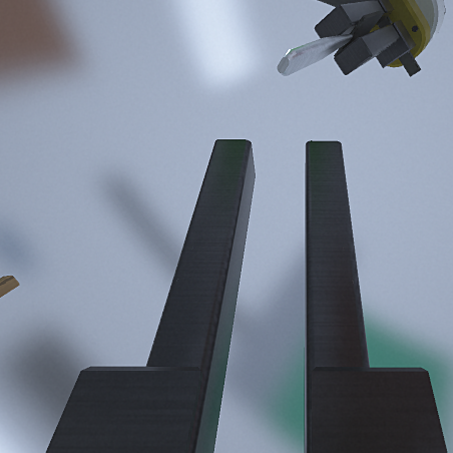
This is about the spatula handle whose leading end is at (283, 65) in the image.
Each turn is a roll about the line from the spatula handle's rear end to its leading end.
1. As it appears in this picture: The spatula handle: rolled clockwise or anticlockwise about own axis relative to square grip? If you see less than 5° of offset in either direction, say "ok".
anticlockwise
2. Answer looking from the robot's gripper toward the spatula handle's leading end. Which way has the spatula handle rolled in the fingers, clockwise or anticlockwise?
clockwise
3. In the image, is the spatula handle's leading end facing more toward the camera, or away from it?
toward
